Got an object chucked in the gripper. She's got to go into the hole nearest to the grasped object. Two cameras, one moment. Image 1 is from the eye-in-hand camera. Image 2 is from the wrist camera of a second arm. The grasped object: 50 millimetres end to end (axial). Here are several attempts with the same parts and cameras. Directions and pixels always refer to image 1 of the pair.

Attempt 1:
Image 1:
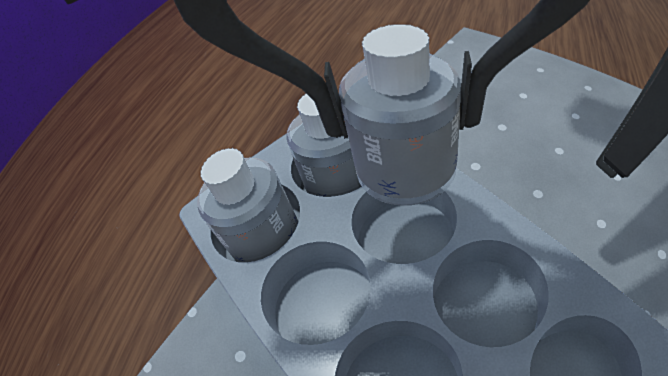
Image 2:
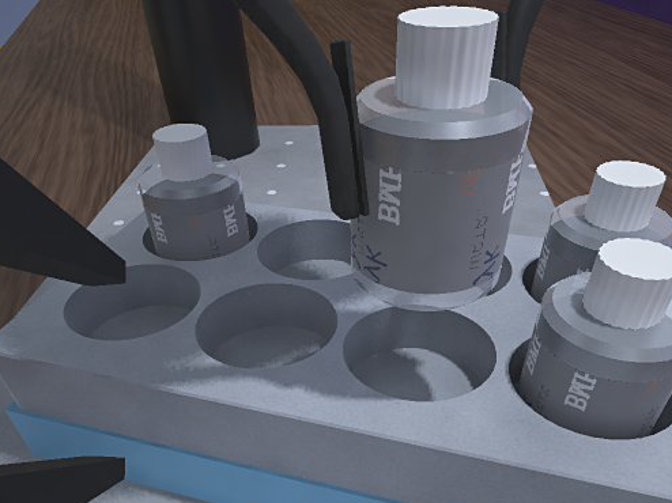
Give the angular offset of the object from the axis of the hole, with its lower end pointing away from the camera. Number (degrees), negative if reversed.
0
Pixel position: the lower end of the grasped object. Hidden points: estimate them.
(406, 169)
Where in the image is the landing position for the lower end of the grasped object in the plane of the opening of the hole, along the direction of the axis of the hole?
(410, 212)
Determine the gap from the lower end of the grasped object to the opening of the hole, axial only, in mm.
24.7 mm

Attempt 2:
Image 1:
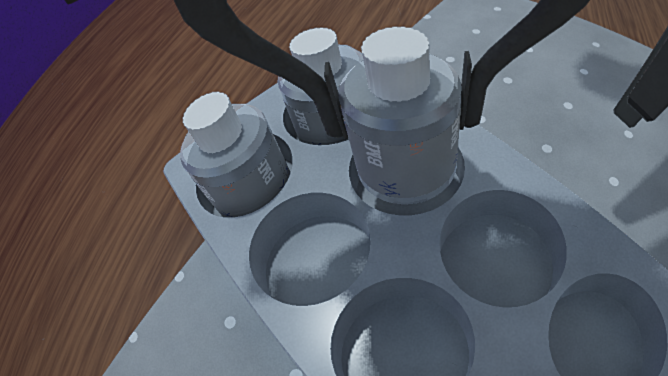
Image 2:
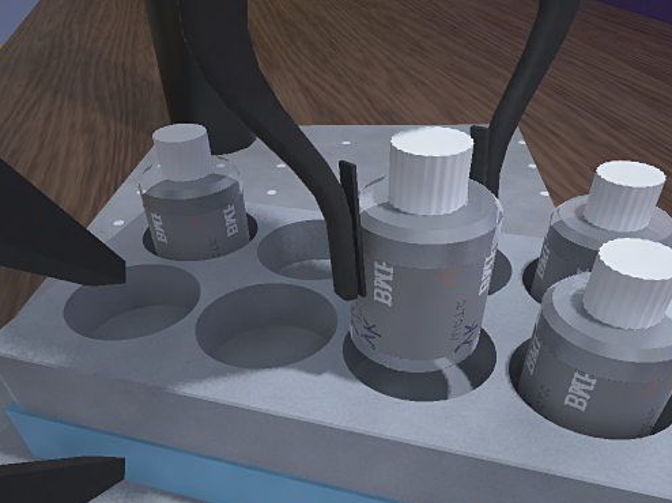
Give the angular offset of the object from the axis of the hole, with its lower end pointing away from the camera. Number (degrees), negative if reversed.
0
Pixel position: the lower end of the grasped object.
(407, 165)
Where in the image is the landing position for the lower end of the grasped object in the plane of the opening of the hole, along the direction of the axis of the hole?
(407, 170)
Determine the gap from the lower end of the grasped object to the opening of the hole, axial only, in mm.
2.8 mm
